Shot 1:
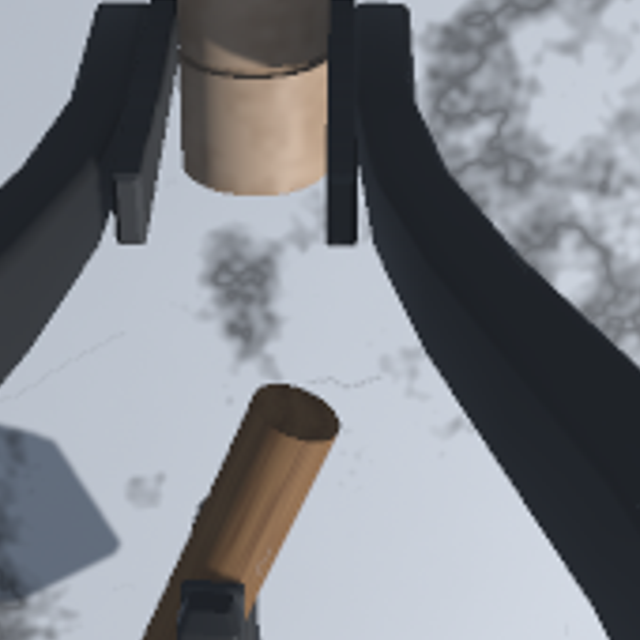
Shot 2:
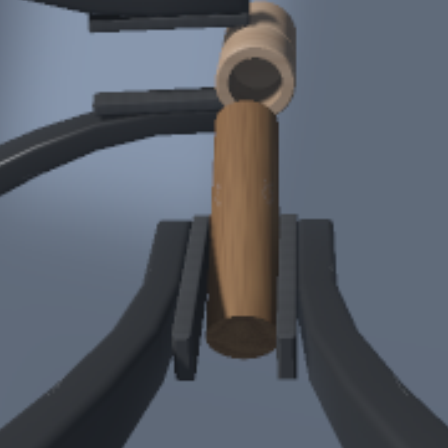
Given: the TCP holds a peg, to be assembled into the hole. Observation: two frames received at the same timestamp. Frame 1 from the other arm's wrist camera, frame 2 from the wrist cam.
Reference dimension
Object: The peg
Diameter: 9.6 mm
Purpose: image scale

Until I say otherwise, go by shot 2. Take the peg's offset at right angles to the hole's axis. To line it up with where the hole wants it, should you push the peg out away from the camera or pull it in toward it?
Push out

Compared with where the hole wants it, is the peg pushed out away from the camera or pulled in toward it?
Pulled in

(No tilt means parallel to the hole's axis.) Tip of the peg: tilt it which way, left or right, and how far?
4° to the right

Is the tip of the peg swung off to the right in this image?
No.

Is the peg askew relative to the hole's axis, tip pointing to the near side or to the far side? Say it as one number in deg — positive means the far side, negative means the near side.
-21

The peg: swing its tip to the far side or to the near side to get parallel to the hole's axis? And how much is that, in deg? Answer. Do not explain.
far side, 21 degrees
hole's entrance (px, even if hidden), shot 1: (257, 166)
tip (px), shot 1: (296, 412)
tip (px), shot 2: (246, 124)
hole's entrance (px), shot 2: (255, 83)
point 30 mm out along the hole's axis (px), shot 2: (247, 151)
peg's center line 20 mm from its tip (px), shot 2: (245, 223)
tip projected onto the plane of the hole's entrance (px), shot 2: (254, 64)
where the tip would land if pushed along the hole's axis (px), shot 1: (294, 167)

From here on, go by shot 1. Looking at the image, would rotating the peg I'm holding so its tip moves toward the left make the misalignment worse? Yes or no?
No

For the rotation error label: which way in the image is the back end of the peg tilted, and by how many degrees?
Left, 21°
